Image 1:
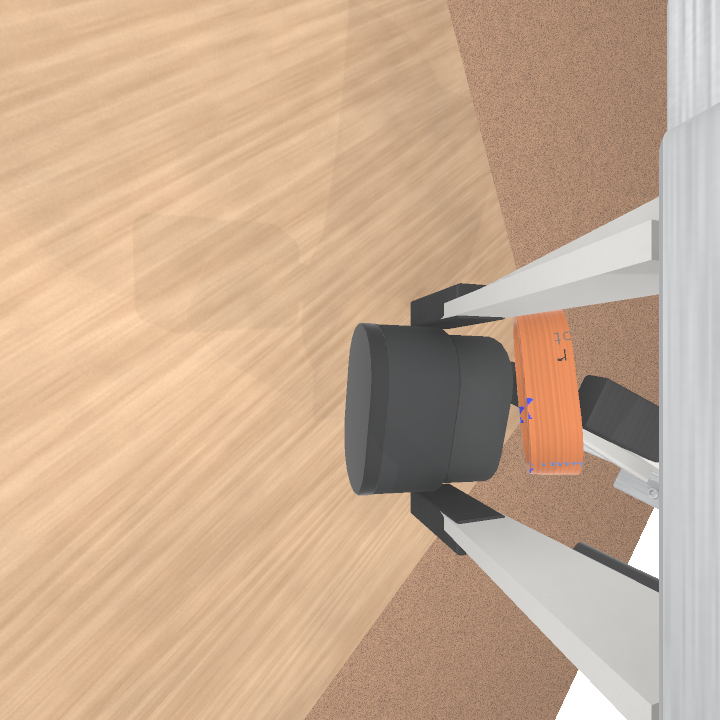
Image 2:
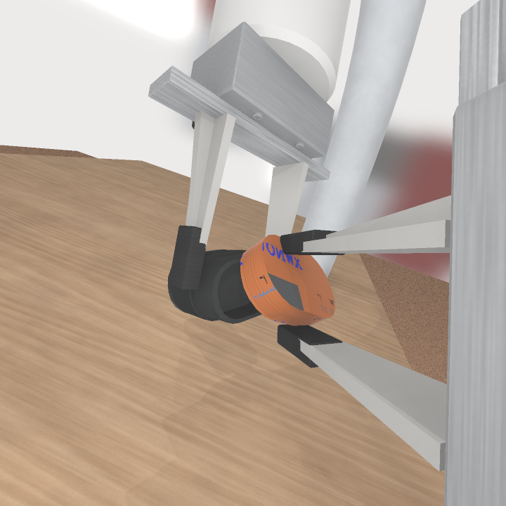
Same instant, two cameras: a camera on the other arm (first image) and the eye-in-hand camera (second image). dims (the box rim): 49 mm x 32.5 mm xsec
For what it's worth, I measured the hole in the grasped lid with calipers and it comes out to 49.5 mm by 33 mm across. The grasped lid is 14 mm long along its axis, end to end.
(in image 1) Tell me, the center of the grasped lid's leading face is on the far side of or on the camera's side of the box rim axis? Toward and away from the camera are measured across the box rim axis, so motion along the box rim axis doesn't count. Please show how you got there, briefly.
Image 1: leading end at (520, 392), box rim at (480, 408)
Image 2: leading end at (279, 288), box rim at (252, 287)
Let g be the gap along the axis, d the offset away from image 1's camera, and s the offset downward in image 1
s ≈ -5.4 mm
In image 1 it looks 13.7 mm out along the axis: 0.87 g - 0.49 d - 0.01 s = 13.7
In image 2 it looks -1.8 mm across the axis (down is positive): 1.0 d - 0.02 s = -1.8
Solving: g = 14.6 mm, d = -1.9 mm
Answer: camera's side
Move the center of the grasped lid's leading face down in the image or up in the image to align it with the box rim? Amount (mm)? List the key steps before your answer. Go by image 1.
Leading end at (520, 392), box rim at (480, 408)
Gap along the axis ≈ 14.5 mm
Pushed straight on, it lands at (482, 392)
Its miss has a component of 16.1 px up in the image
Scale that way ≈ 2.96 px/mm
Offset = 16.1 / 2.96 = 5.4 mm
Answer: down, 5.4 mm
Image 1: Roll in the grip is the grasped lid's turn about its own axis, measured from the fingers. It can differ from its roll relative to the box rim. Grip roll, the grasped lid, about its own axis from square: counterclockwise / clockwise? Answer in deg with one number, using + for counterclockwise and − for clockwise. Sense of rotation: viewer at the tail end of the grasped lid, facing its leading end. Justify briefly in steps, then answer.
Across its leading end, its midline runs from (513, 317) to (528, 473)
Square in the fingers, that would run from (515, 314) to (525, 466)
So it's rolled about 20° clockwise
Answer: -20
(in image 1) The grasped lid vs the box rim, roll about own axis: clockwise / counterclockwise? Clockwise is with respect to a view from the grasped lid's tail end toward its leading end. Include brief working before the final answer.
Across its leading end, its midline runs from (513, 317) to (528, 473)
Matched to the box rim, that would run from (515, 314) to (525, 462)
So it's rolled about 26° clockwise
Answer: clockwise
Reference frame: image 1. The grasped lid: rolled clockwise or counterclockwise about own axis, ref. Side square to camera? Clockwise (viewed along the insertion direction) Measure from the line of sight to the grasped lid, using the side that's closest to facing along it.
clockwise
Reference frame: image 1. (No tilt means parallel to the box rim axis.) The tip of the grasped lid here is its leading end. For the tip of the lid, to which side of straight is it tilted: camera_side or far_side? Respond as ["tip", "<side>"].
["tip", "far_side"]
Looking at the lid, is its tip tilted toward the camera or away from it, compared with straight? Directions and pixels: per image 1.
away
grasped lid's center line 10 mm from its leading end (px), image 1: (552, 390)
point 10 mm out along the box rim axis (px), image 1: (506, 408)
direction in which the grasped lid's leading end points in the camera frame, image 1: [-0.95, 0.08, 0.31]
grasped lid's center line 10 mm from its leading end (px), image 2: (295, 279)
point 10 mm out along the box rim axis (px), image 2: (265, 289)
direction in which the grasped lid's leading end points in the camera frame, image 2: [-0.71, 0.47, 0.53]
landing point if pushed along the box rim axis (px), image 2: (260, 285)
